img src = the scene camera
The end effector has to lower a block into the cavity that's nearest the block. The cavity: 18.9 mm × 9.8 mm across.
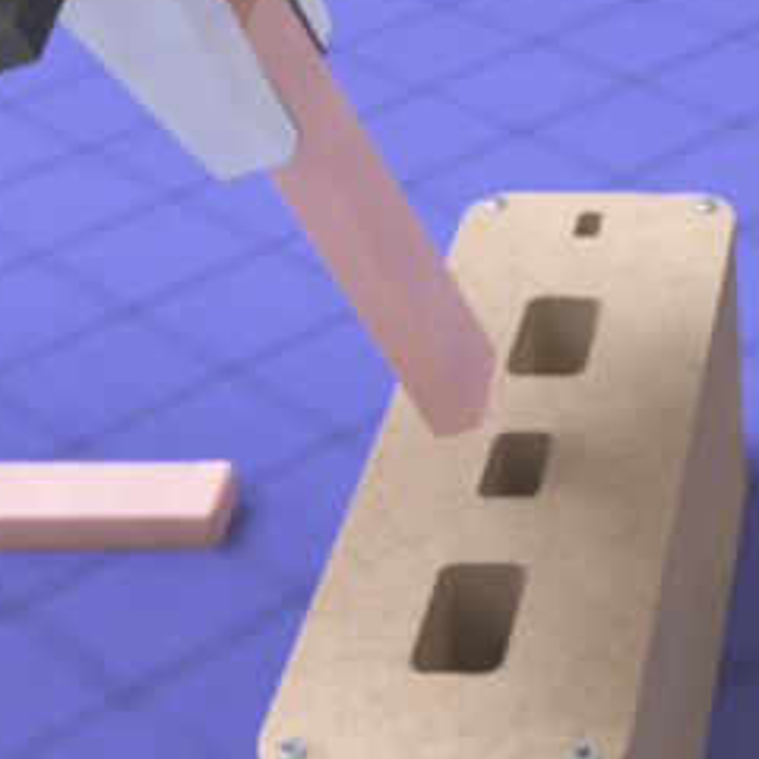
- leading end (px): (467, 396)
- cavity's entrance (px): (516, 464)
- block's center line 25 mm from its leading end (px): (398, 283)
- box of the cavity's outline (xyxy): [474, 431, 555, 498]
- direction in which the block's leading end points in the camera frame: [0.35, 0.77, 0.54]
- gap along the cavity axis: 12.5 mm
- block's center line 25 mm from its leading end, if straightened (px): (454, 257)
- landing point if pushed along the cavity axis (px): (473, 463)

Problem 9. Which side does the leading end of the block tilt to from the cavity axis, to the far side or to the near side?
far side

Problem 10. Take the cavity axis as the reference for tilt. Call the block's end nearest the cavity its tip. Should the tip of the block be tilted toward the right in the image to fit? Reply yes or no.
no

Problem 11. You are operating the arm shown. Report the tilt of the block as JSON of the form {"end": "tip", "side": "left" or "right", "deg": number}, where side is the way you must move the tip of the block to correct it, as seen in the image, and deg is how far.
{"end": "tip", "side": "left", "deg": 21}

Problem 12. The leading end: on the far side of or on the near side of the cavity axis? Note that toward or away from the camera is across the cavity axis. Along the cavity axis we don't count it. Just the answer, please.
far side

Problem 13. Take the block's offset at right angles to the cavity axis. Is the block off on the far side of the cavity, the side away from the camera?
Yes

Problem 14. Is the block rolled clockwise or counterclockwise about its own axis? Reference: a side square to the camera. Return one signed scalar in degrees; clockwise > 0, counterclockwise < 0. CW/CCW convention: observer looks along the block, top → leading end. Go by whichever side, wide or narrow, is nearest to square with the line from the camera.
28
